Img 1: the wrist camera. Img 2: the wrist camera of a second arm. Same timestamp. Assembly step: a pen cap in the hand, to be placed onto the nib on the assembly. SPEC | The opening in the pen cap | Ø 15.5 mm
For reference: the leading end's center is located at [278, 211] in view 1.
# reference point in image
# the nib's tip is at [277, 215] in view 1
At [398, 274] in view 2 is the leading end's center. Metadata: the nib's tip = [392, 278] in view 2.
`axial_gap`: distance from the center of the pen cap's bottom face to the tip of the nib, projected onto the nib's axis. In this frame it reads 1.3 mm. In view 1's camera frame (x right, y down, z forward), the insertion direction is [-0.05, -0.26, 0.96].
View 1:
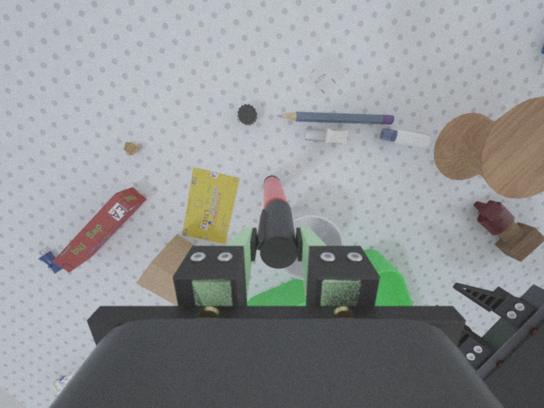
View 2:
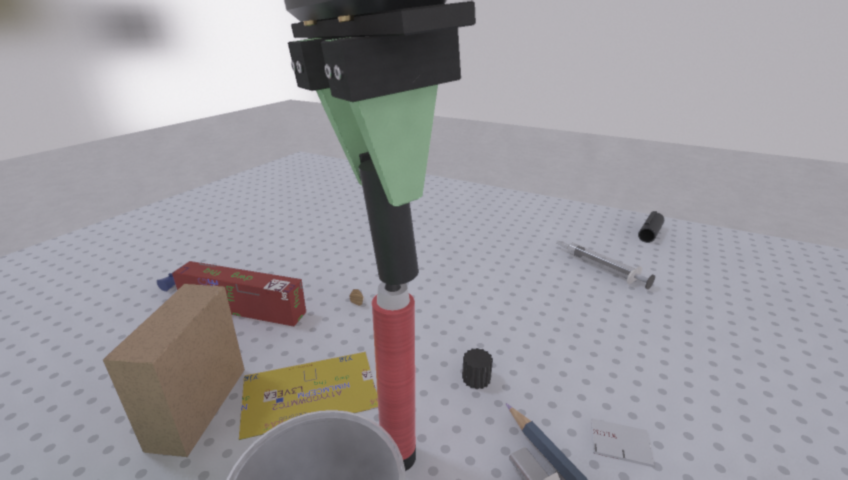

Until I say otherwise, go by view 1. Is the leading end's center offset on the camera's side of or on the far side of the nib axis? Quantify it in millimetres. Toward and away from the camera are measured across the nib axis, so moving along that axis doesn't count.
Camera's side, 3.1 mm

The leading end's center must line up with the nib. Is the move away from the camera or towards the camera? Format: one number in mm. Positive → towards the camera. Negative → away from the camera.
-3.1

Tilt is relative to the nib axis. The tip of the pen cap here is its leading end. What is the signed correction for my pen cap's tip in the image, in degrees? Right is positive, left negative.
-4°

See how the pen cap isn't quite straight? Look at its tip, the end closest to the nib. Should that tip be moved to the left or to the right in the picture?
Left

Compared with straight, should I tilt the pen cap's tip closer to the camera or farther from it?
Farther from the camera.

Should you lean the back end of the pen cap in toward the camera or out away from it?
toward
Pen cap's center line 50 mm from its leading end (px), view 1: [278, 251]
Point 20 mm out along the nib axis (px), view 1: [279, 225]
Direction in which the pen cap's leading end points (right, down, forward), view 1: [0.00, -0.36, 0.93]
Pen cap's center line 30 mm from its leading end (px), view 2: [389, 213]
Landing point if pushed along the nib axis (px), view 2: [398, 276]
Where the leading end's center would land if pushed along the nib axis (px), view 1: [277, 211]
